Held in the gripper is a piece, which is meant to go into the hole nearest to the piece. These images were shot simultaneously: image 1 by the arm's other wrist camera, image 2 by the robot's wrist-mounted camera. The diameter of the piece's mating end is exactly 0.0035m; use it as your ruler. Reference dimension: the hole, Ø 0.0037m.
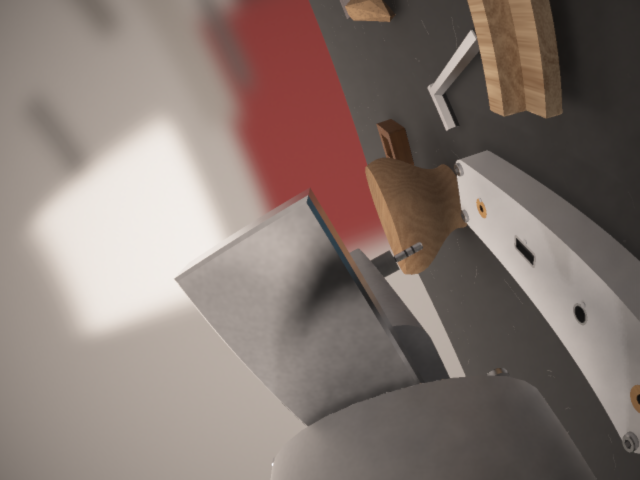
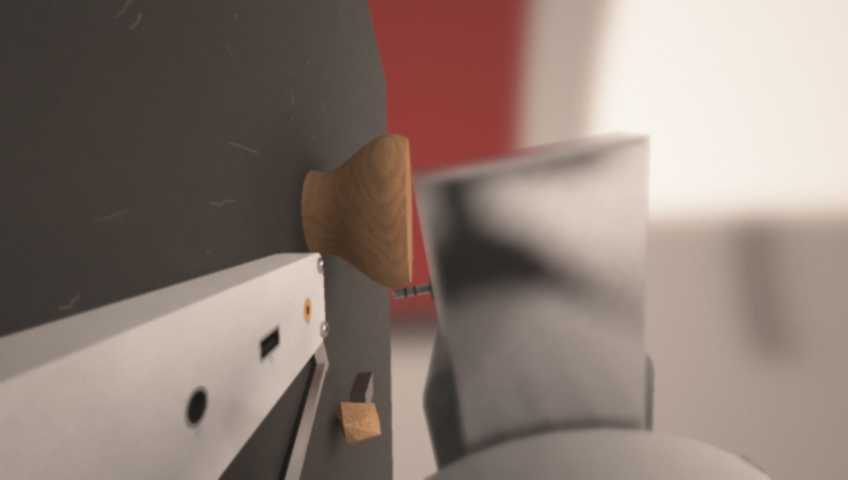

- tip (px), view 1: x=421, y=244
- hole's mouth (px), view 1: x=481, y=208
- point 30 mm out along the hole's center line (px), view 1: x=423, y=230
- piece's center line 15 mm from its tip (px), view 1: x=392, y=260
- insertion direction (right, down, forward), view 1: [0.93, -0.34, -0.11]
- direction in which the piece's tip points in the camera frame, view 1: [0.86, -0.48, -0.16]
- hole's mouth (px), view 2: x=307, y=310
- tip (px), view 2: x=393, y=294
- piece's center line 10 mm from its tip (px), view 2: x=420, y=289
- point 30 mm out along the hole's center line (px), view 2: x=387, y=308
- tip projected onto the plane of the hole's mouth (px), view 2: x=305, y=295
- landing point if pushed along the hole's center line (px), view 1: x=483, y=220
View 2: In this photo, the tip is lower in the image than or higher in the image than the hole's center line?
higher
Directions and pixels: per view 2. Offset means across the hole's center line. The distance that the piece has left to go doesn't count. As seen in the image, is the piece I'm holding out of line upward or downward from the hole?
upward
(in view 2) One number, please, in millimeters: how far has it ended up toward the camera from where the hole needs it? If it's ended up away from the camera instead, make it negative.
+3.0 mm
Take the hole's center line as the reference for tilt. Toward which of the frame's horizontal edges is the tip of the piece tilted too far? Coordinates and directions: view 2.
Toward the bottom edge
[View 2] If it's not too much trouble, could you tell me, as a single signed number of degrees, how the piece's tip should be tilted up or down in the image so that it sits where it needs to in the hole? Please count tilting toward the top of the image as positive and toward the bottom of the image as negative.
+8°
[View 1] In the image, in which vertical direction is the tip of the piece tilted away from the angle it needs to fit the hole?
Up
